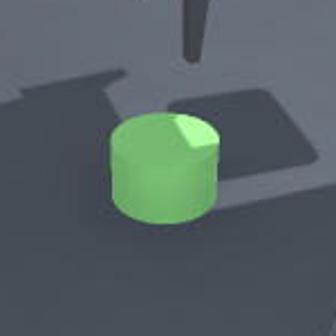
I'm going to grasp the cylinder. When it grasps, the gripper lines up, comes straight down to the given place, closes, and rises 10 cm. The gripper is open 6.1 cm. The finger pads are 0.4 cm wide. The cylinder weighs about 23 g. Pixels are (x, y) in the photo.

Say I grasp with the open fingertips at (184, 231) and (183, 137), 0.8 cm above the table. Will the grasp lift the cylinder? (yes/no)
yes
